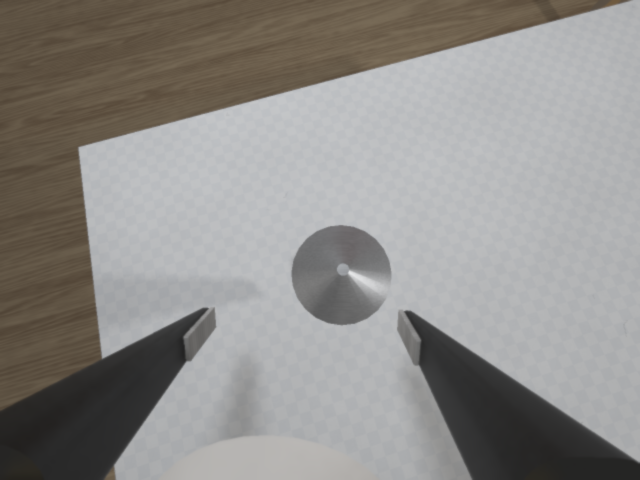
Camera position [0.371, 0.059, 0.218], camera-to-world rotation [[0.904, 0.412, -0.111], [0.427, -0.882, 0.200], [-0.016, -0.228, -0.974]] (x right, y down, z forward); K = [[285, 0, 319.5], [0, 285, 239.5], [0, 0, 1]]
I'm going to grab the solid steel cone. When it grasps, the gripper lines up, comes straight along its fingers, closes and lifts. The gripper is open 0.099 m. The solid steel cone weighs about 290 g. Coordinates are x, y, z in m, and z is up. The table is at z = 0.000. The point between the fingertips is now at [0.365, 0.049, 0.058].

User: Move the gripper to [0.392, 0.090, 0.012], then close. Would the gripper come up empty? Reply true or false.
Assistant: true

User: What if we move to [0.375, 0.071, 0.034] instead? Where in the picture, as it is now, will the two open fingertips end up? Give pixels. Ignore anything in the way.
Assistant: [261, 290] and [416, 292]

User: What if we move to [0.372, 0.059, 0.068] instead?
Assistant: [230, 307] and [423, 309]
